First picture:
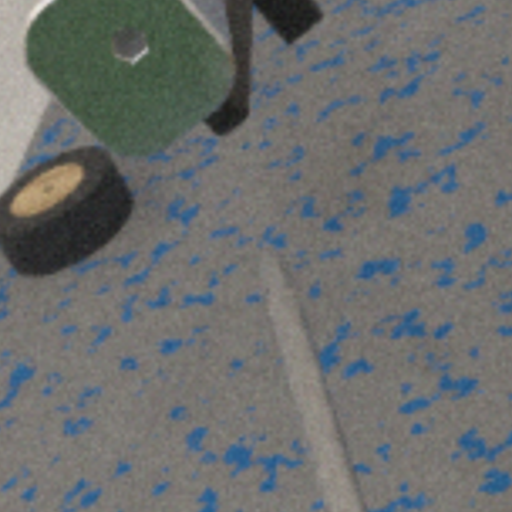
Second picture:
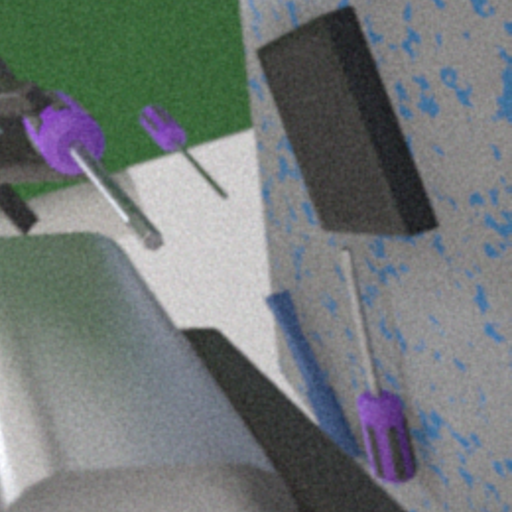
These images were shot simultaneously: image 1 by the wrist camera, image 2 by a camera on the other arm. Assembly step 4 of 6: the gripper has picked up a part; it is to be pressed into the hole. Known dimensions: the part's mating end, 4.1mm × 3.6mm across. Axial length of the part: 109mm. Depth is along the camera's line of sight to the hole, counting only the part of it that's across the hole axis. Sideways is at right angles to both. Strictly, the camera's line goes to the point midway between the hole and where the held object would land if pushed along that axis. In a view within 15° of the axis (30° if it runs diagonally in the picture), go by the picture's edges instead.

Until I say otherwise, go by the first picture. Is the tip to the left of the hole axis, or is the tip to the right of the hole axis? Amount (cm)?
Right, 1.56 cm

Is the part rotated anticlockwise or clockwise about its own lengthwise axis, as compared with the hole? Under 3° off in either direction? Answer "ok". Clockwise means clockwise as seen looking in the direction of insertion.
Clockwise

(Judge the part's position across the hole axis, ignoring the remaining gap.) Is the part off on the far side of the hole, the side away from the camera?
Yes

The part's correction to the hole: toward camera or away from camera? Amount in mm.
Toward camera, 21.5 mm.

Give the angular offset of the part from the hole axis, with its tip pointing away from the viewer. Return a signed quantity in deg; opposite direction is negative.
1

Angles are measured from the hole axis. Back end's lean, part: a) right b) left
a

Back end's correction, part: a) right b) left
b
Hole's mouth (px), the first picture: [129, 44]
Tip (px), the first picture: [272, 261]
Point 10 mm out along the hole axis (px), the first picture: [129, 75]
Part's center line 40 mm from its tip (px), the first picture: [328, 451]
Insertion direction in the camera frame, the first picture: [-0.03, -0.62, 0.79]
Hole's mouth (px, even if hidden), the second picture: [28, 313]
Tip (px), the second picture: [153, 241]
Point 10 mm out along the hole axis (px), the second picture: [17, 283]
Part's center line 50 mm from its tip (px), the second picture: [91, 166]
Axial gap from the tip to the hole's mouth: 2.38 cm
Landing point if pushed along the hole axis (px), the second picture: [203, 306]
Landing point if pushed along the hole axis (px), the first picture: [256, 174]

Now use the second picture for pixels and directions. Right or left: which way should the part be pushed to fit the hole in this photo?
It should be pushed to the left.
